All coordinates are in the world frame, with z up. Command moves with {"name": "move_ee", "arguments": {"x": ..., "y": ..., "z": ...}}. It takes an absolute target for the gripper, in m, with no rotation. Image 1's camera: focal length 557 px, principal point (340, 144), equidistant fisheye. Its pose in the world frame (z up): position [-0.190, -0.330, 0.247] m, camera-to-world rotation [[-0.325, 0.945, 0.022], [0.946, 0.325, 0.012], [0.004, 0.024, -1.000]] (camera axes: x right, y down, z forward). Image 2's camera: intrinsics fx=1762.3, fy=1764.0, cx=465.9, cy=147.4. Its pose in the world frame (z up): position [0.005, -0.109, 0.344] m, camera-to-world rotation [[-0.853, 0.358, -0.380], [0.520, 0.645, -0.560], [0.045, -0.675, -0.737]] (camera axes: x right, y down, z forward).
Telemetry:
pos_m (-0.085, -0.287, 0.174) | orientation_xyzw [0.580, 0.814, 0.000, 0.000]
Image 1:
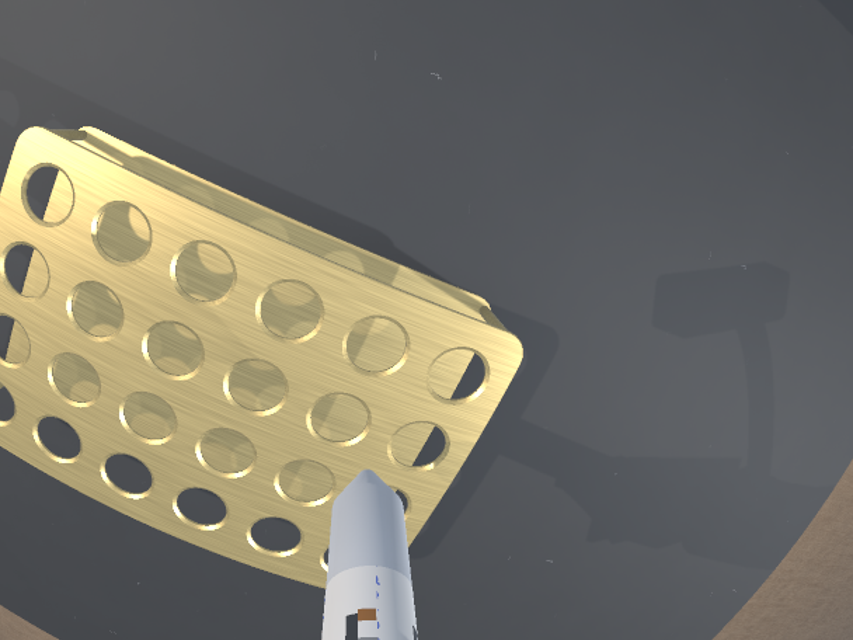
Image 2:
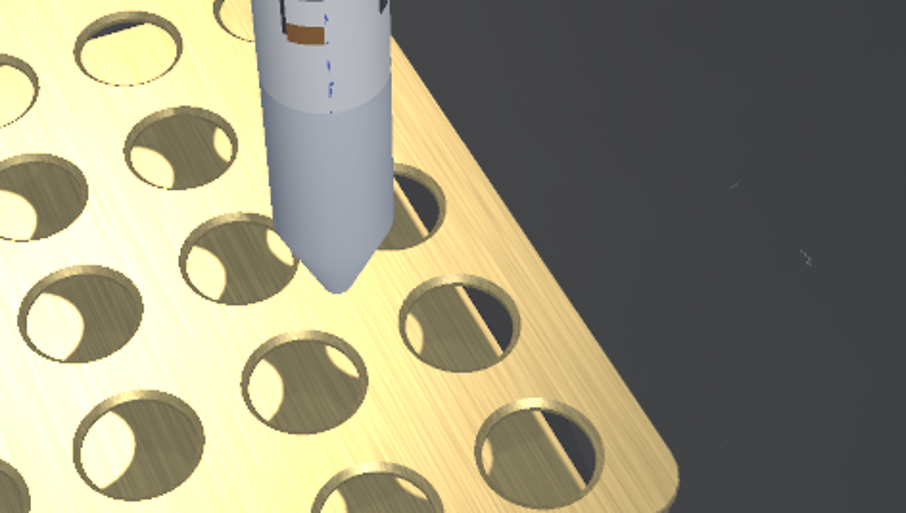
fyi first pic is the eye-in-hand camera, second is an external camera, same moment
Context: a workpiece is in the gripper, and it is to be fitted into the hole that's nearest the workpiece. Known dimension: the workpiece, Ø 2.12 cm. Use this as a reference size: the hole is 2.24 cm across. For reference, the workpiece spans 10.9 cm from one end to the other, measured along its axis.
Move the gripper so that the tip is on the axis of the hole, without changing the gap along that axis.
{"name": "move_ee", "arguments": {"x": -0.082, "y": -0.295, "z": 0.174}}
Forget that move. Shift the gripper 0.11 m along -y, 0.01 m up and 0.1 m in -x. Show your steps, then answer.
Now at (-0.085, -0.287, 0.174)
Move by (-0.100, -0.110, 0.010)
x: -0.085 - 0.100 = -0.185
y: -0.287 - 0.110 = -0.397
z: 0.174 + 0.010 = 0.184
So: {"name": "move_ee", "arguments": {"x": -0.185, "y": -0.397, "z": 0.184}}
